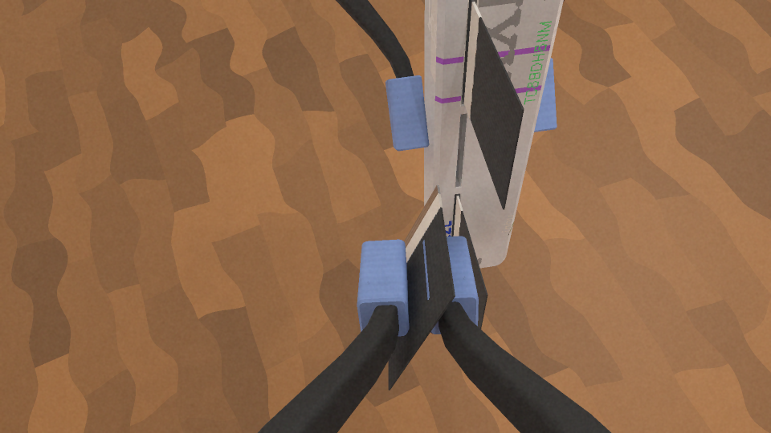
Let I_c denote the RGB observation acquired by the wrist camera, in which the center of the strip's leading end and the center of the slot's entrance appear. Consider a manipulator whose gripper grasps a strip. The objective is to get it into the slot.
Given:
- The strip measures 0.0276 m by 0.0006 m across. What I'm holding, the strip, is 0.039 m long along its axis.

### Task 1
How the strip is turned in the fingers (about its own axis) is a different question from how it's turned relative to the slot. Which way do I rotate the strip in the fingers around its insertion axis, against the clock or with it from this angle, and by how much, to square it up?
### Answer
Against the clock, 29°
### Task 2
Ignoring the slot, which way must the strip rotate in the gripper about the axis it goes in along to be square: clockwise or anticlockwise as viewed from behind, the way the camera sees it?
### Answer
anticlockwise
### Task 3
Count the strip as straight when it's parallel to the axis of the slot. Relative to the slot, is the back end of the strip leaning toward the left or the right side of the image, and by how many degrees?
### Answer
Toward the left side, 3 degrees
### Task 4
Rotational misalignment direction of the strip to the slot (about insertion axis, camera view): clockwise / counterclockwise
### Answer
clockwise
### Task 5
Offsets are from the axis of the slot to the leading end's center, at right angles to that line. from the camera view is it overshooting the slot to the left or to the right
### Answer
to the left
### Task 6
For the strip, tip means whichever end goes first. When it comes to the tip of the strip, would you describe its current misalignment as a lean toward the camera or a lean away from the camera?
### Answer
Away
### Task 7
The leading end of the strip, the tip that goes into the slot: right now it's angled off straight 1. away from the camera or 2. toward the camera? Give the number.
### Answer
1
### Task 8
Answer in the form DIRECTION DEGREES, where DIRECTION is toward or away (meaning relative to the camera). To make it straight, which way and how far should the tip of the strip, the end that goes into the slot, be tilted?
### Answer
toward 20
